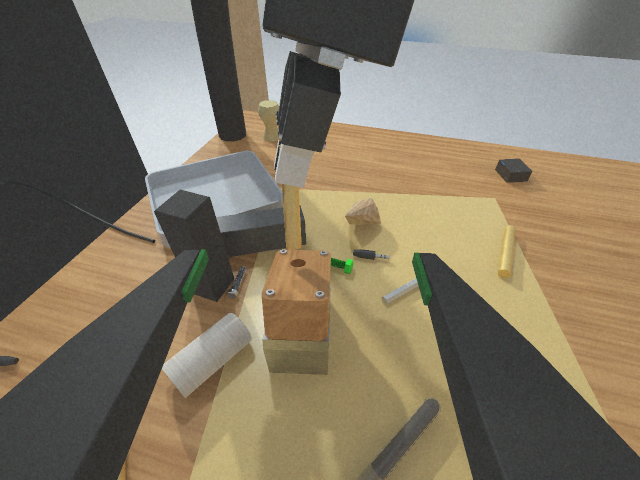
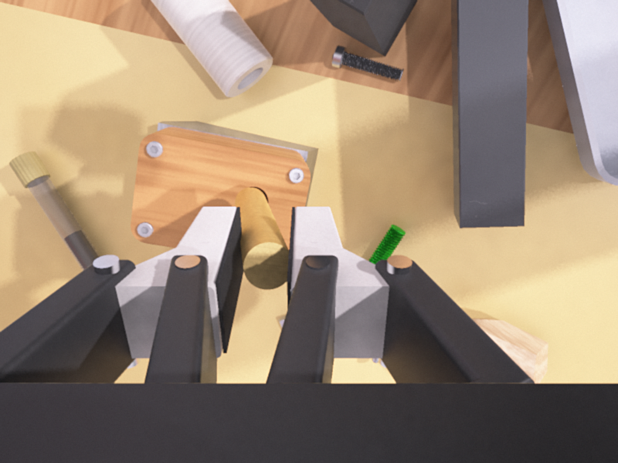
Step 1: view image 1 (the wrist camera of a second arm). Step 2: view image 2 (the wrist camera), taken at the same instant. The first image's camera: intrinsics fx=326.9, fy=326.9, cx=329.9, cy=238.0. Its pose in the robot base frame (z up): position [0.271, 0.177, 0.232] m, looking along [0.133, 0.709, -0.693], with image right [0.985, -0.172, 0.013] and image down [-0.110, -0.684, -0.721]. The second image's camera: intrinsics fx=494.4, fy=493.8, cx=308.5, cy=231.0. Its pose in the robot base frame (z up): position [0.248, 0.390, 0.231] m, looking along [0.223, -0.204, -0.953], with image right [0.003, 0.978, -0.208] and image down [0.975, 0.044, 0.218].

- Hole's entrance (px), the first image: (298, 263)
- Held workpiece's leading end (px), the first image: (293, 246)
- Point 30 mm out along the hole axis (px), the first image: (297, 224)
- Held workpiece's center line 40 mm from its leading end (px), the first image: (290, 189)
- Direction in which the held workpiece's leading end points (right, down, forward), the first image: [0.01, 0.93, 0.38]
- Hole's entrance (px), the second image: (253, 201)
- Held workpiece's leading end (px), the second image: (250, 202)
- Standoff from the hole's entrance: 13.6 mm
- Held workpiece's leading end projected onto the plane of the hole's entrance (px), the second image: (251, 194)
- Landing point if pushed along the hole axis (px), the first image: (294, 263)

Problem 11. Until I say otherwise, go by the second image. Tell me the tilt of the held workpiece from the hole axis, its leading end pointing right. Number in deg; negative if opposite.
-5

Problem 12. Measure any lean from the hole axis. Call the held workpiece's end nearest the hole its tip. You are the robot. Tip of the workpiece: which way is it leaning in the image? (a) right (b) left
b

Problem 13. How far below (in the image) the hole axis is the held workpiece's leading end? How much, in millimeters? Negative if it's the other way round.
-2.6

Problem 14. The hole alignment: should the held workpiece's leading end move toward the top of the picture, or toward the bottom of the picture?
Down

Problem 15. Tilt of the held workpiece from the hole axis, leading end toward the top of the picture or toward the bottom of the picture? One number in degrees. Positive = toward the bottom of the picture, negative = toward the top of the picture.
1
